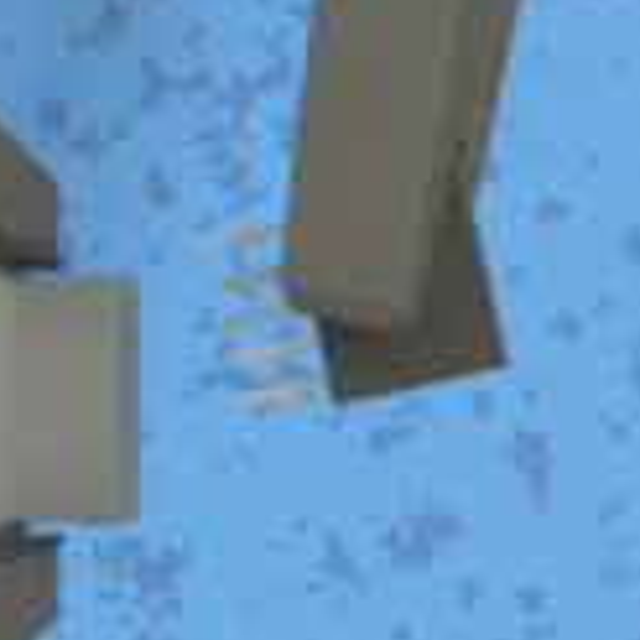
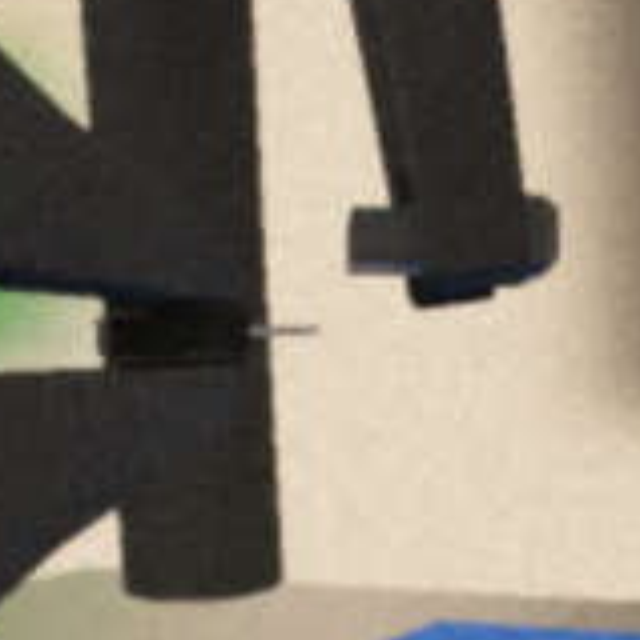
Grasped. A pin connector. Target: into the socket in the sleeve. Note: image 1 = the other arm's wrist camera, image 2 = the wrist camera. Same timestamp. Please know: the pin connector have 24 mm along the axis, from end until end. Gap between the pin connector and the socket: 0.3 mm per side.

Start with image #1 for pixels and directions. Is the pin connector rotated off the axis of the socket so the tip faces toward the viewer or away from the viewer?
toward
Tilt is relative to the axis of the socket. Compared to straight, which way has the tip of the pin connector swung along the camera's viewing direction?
Toward the camera
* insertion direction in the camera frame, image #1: [-0.91, 0.00, 0.41]
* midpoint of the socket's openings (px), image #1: (129, 400)
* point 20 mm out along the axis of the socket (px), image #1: (363, 400)
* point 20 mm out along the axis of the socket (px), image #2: (183, 244)
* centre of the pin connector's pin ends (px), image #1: (225, 323)
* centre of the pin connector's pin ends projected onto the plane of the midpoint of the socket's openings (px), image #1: (169, 324)
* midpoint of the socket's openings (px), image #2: (348, 242)
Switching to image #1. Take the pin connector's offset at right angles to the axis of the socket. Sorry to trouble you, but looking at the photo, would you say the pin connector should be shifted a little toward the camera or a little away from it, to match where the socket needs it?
toward
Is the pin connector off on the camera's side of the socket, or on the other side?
the other side
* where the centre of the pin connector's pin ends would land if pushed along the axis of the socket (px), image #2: (351, 330)
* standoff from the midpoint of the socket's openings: 5.2 mm
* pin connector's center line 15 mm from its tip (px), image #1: (389, 282)
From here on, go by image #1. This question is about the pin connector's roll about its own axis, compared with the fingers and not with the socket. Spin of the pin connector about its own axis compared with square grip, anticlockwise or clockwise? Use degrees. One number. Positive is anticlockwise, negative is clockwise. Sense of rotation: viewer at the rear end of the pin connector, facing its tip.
0
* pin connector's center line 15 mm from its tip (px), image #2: (176, 334)
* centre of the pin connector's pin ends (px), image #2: (305, 330)
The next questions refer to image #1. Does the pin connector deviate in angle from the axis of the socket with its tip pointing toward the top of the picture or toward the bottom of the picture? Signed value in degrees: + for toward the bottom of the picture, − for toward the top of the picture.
13
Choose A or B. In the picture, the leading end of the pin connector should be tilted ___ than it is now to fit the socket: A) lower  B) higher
B
